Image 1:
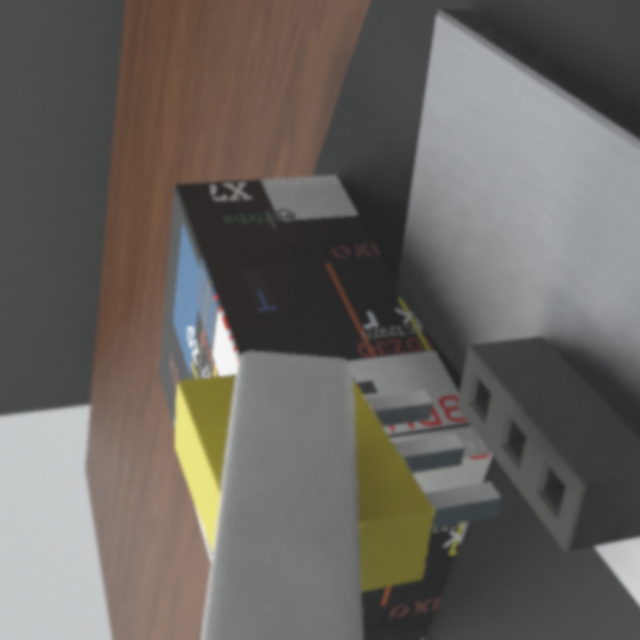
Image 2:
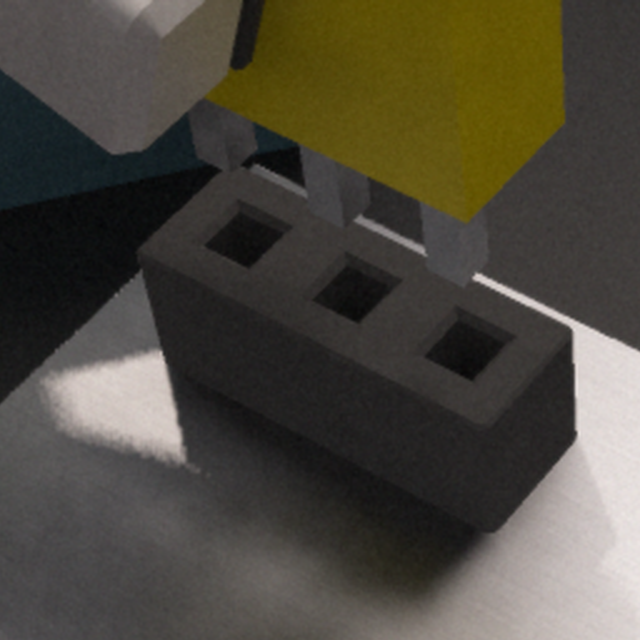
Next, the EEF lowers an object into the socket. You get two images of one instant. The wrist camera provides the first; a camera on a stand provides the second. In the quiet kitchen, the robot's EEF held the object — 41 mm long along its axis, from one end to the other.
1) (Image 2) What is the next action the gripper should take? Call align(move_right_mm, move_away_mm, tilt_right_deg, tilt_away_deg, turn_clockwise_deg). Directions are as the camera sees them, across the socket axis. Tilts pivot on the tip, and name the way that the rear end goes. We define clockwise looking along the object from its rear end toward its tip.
align(-0.1, 0.1, 0, 0, 0)
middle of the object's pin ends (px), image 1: [458, 449]
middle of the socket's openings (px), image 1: [513, 441]
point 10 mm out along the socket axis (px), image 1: [457, 449]
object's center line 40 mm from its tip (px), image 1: [212, 487]
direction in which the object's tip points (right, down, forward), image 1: [0.94, -0.07, 0.34]
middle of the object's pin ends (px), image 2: [340, 207]
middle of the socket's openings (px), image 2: [351, 288]
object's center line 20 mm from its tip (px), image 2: [312, 18]
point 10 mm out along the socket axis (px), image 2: [338, 205]
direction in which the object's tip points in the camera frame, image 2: [-0.01, 0.58, 0.81]
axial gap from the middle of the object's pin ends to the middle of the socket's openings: 9.8 mm
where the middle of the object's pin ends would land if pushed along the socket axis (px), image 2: [352, 288]
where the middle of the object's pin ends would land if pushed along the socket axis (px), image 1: [512, 440]

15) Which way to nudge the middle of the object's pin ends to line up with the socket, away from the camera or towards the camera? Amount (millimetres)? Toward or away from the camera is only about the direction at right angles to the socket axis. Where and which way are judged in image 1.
towards, 0.1 mm
